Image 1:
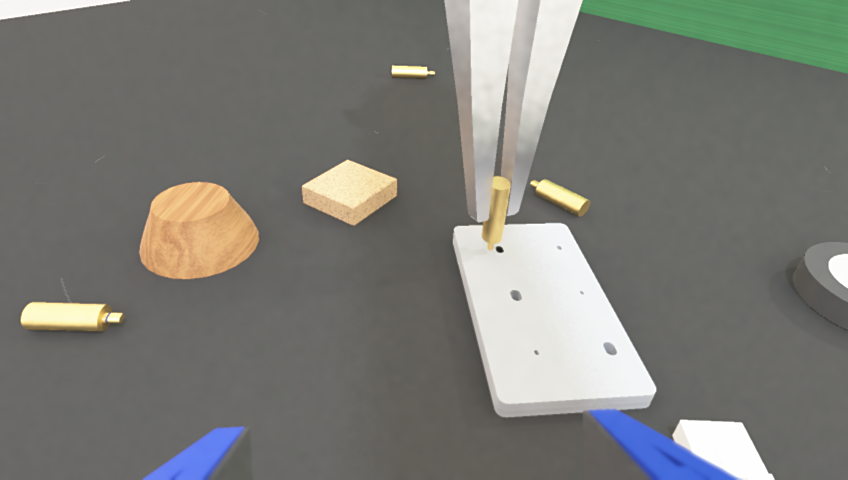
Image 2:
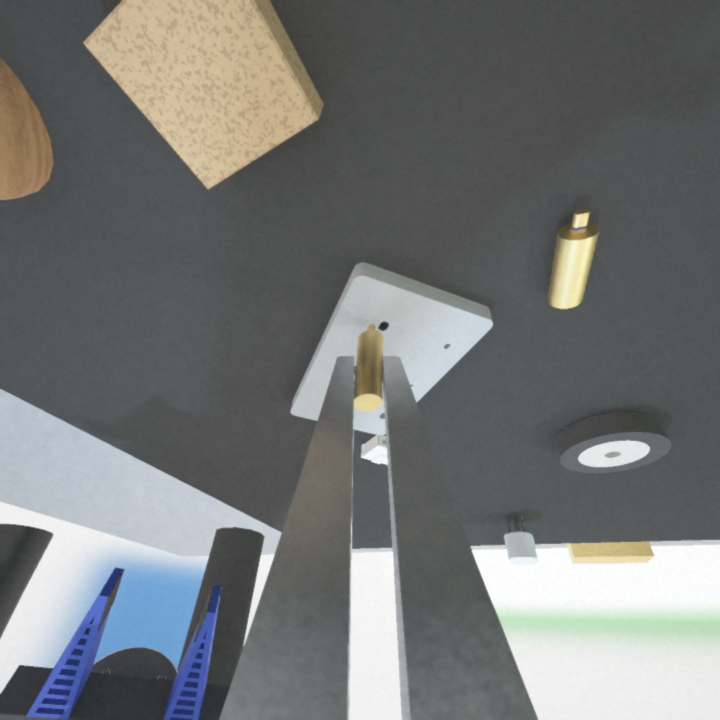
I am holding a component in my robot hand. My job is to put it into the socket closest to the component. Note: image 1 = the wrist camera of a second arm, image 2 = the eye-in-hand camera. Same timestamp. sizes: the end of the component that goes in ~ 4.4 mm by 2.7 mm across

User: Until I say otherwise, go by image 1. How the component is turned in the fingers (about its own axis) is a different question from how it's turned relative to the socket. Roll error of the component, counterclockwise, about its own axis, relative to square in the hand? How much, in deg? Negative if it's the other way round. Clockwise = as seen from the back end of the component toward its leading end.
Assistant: -24
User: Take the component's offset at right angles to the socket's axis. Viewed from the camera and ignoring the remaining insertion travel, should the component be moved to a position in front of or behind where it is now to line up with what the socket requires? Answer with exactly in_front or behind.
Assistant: behind
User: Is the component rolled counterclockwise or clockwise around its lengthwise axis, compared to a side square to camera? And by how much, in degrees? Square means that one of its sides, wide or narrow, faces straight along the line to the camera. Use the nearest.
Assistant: Hard to tell from this view: somewhere between 20 deg clockwise and 23 deg counterclockwise. A closer look or another angle would help.
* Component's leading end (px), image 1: (490, 247)
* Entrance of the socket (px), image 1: (499, 249)
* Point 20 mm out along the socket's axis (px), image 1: (505, 214)
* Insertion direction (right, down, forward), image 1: [-0.04, 0.80, 0.59]
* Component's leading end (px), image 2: (371, 327)
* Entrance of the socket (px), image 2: (383, 326)
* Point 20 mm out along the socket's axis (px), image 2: (383, 365)
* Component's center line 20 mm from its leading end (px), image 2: (369, 367)
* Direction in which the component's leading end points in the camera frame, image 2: [0.05, -0.78, 0.63]
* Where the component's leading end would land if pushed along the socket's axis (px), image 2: (371, 324)
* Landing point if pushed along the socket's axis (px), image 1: (489, 251)
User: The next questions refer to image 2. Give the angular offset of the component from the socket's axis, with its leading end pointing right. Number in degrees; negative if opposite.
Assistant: 0
